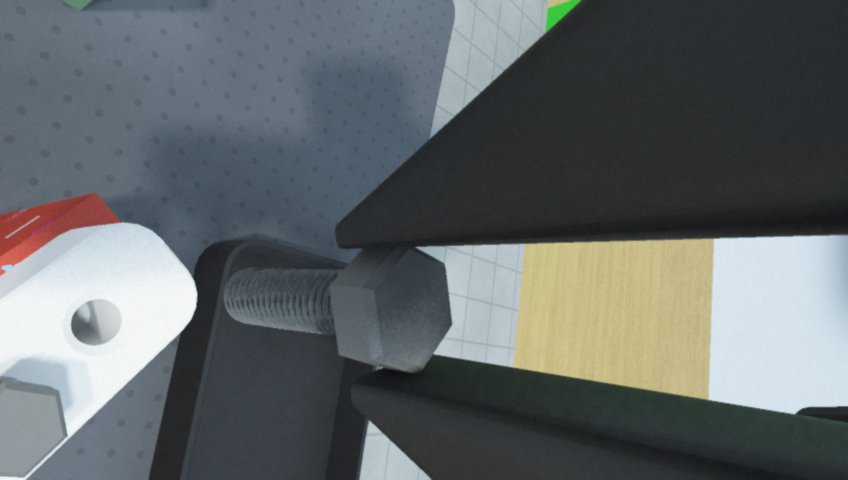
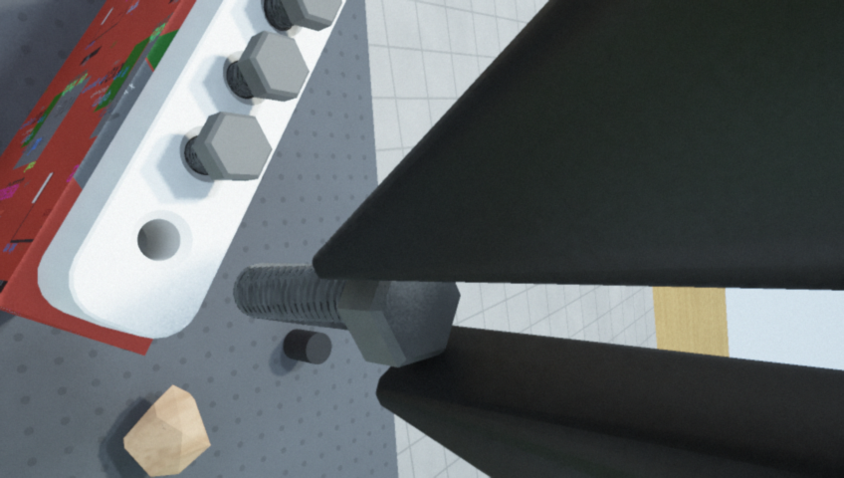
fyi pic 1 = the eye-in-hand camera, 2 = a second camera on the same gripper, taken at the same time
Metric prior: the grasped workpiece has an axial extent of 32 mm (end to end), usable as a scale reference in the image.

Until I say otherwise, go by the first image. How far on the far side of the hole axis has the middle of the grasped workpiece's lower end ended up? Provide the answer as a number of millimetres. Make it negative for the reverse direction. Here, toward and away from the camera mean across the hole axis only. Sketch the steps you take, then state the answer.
The first image: tip at (248, 295), hole at (100, 322)
The second image: tip at (257, 290), hole at (163, 239)
Let g be the gap along the axis, d the offset away from the first image's camera, and s the offset downward in the first image
s ≈ -7.1 mm
In the first image it looks 16.6 mm out along the axis: 0.33 g + 0.94 d + 0.09 s = 16.6
In the second image it looks 12.0 mm out along the axis: 0.38 g - 0.91 d - 0.15 s = 12.0
Solving: g = 39.5 mm, d = 4.5 mm
Answer: 4.5

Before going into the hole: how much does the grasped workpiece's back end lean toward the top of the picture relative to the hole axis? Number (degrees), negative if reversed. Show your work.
Tip at (248, 295)
30 mm back along its center line: (400, 307)
If it were straight, that would be at (402, 305)
The difference has a component of 2.1 px toward the bottom of the picture
At about 9.5 px/mm, that's 2.1 / 9.5 = 0.2 mm
Its back end leans asin(0.2 / 30) = 0° that way
Answer: 0

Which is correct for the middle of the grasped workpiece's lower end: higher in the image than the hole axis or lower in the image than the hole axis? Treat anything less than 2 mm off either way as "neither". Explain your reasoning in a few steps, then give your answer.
Tip at (248, 295), hole at (100, 322)
Gap along the axis ≈ 39.1 mm
Pushed straight in, it lands at (135, 287)
Its miss has a component of 39.2 px toward the top of the picture
Scale that way ≈ 5.56 px/mm
Offset = 39.2 / 5.56 = 7.1 mm
Answer: higher
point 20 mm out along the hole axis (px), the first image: (148, 331)
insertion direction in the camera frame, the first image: [-0.76, 0.02, 0.65]
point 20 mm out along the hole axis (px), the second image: (212, 238)
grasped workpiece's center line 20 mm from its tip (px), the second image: (348, 296)
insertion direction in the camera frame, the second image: [-0.74, 0.01, 0.67]
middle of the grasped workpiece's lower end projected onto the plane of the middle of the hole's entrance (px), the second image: (147, 280)

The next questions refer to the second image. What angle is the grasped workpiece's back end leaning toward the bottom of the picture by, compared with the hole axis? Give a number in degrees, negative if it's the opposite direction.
-1

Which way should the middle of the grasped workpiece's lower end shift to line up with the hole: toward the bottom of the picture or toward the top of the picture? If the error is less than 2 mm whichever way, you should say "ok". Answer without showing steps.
up

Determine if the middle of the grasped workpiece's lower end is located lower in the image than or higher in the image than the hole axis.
lower
